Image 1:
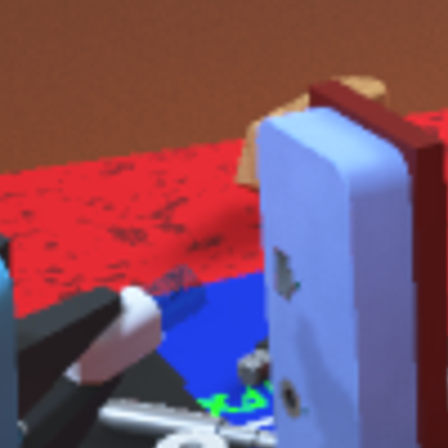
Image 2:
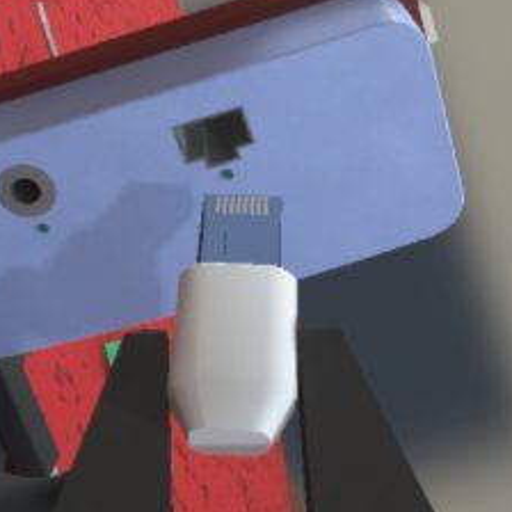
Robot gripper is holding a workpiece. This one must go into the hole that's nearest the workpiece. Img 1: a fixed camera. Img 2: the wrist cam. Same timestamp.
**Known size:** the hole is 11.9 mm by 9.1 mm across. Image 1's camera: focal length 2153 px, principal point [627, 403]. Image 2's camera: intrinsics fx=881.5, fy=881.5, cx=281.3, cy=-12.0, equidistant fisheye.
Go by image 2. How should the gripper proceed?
Tilt the workpiece's rear end 9 degrees right and 15 degrees toward the camera, pivoting on its leading end. Turn it 17 degrees counterclockwise, as seen from its rear end. Move the workpiece 3.1 mm left and 0.6 mm away from the camera. Then slide it straight in.
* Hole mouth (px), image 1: [282, 274]
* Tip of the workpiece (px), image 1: [192, 286]
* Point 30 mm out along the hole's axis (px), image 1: [176, 301]
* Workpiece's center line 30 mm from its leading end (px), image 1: [98, 345]
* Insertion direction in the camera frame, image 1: [0.81, -0.26, 0.53]
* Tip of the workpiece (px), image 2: [242, 208]
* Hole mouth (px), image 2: [213, 135]
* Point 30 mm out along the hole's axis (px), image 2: [224, 232]
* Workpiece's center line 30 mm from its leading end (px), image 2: [232, 380]
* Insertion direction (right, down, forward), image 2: [-0.12, -0.32, 0.94]
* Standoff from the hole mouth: 25.2 mm
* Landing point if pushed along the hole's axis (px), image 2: [230, 130]
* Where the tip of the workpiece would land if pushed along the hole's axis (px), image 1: [282, 263]
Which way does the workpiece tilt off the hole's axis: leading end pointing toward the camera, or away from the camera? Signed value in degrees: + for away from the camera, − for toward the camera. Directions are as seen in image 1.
6
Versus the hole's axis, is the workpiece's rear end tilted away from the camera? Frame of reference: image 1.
No
